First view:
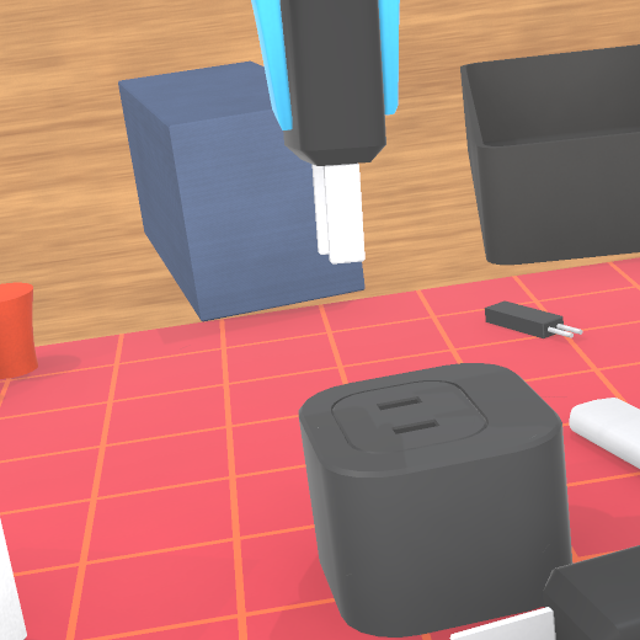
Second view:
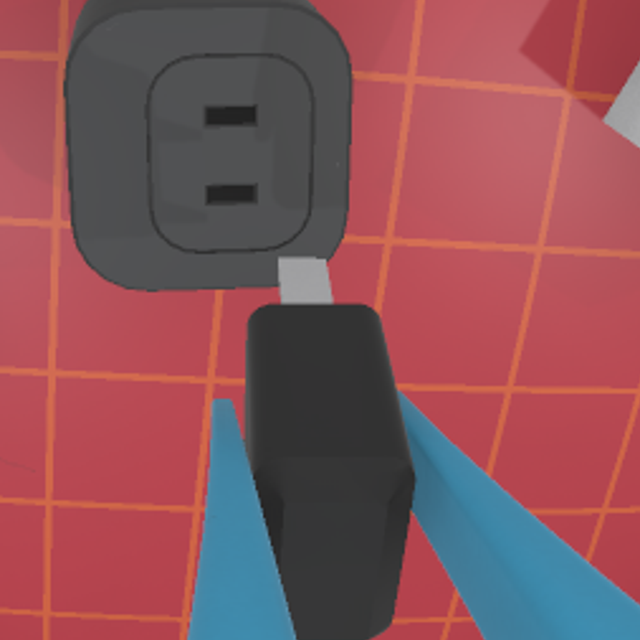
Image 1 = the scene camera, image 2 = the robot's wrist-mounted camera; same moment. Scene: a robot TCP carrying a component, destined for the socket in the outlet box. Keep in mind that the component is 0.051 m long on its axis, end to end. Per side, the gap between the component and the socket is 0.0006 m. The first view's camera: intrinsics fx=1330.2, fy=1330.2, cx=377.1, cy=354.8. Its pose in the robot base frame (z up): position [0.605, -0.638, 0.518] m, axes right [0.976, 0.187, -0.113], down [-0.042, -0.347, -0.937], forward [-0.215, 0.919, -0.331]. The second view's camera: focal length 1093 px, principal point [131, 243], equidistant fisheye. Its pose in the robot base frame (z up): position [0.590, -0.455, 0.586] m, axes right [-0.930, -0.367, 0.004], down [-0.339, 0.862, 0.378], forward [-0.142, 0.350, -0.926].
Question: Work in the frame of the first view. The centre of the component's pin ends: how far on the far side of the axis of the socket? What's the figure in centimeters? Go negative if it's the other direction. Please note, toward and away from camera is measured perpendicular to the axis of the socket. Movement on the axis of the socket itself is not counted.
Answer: 1.0
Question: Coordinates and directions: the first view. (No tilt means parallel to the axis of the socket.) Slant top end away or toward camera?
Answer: toward
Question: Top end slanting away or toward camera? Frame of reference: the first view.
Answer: away
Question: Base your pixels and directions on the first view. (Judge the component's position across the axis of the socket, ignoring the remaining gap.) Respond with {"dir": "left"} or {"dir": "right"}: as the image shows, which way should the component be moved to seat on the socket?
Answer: {"dir": "right"}
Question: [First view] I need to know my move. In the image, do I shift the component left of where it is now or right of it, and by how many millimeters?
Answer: Right of it, 9 mm
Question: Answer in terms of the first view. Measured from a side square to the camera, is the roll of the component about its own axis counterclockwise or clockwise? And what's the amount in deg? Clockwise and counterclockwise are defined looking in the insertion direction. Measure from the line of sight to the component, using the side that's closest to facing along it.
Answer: counterclockwise, 10°
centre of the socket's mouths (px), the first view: [407, 414]
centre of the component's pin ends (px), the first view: [341, 257]
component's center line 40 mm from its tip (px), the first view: [326, 37]
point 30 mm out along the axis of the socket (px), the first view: [389, 260]
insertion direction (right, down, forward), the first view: [0.11, 0.94, 0.33]
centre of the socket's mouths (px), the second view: [231, 155]
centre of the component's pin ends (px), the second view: [299, 303]
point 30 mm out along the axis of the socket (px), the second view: [251, 226]
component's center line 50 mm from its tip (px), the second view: [328, 569]
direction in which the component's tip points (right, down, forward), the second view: [0.07, -0.47, 0.88]
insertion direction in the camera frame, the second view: [0.00, -0.38, 0.93]
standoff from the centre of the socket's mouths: 2.9 cm
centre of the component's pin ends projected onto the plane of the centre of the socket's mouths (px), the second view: [273, 225]
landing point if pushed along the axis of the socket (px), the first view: [359, 400]
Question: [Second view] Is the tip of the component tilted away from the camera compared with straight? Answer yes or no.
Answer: no
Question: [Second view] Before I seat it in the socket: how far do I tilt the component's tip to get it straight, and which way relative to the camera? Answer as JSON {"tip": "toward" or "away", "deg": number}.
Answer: {"tip": "away", "deg": 4}
